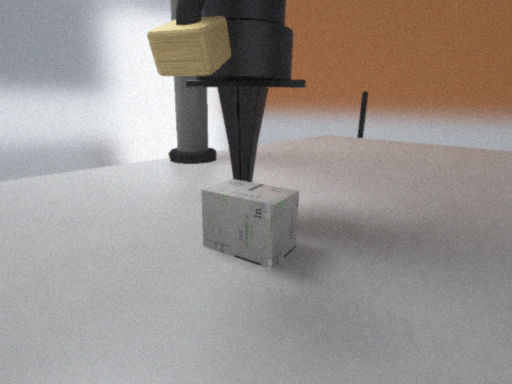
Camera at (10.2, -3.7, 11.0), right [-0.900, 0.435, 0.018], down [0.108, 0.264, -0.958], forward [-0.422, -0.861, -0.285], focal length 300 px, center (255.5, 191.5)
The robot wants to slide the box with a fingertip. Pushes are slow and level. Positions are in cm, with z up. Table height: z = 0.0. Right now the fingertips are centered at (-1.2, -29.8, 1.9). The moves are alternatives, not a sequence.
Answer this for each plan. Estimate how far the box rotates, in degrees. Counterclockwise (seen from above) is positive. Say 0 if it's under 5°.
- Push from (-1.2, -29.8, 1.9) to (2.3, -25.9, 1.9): 27
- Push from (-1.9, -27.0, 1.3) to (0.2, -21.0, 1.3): -29
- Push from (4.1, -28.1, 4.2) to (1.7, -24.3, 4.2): 0
